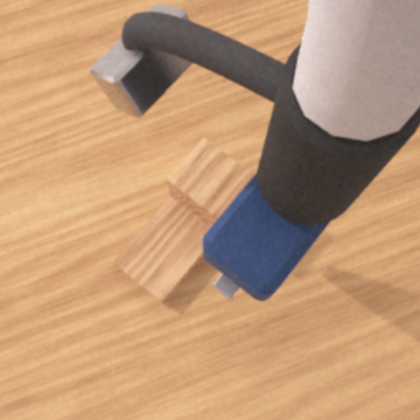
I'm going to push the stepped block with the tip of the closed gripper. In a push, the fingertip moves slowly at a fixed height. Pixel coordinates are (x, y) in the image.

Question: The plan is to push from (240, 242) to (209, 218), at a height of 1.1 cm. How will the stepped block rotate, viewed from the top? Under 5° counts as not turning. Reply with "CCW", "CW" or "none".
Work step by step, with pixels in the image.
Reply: In the image, it goes mostly left.
The center of mass is at (197, 206).
The push's line passes through the center of mass.
Pushing left, through the center of mass, slides it with almost no turn.
Answer: none
